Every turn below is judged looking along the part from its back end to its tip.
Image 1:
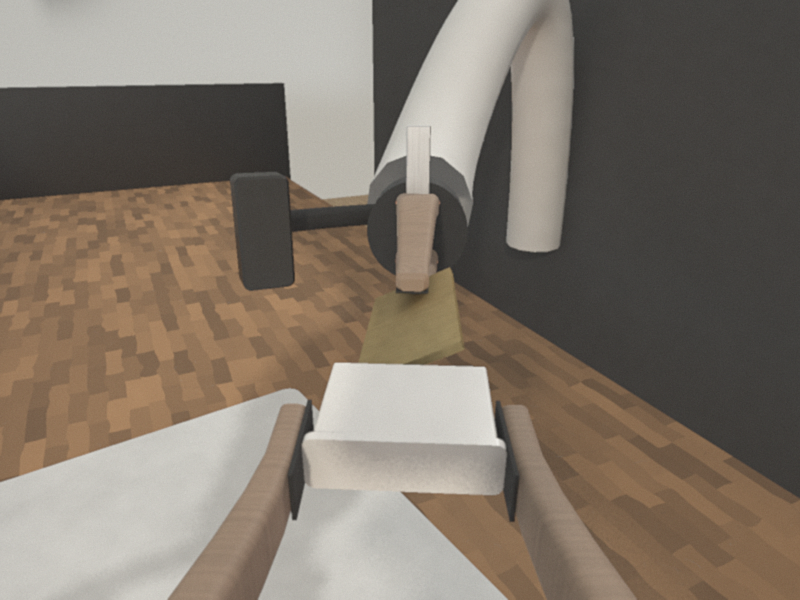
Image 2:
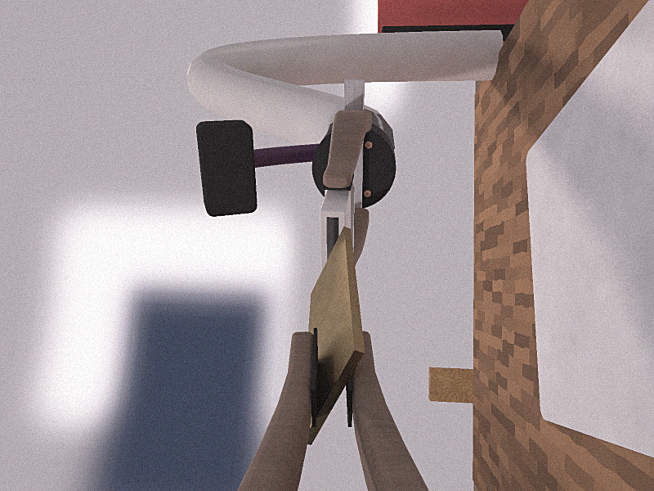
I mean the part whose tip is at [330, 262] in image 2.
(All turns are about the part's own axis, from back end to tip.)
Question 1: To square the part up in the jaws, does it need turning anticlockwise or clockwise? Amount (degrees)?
24° anticlockwise
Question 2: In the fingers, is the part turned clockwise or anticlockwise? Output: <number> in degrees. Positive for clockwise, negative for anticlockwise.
+24
